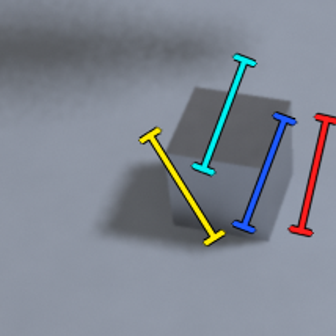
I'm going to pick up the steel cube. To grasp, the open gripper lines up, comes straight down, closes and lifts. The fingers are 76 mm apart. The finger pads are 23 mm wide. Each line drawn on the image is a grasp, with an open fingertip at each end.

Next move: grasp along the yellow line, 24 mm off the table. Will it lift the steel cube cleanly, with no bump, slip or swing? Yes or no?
No
